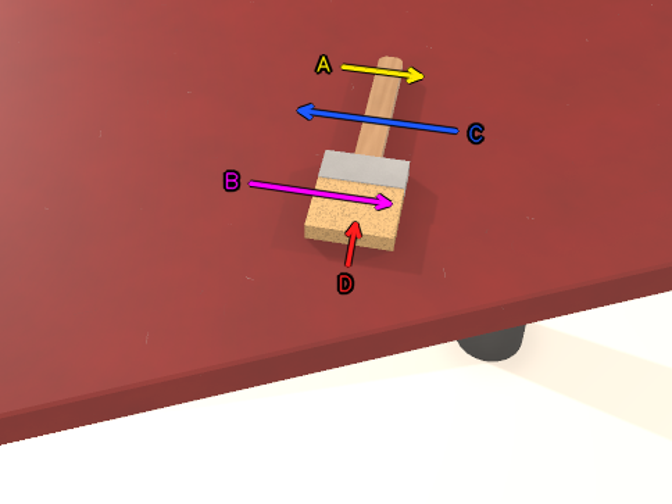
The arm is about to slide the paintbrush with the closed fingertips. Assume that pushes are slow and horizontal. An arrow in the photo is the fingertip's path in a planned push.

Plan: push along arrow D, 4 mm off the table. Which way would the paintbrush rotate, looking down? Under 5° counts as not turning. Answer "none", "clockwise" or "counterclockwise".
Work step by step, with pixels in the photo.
The push goes from (347, 265) to (355, 224).
In the photo, it goes mostly up.
The center of mass is at (366, 165).
The push's line passes through the center of mass.
Pushing up, through the center of mass, slides it with almost no turn.
Answer: none
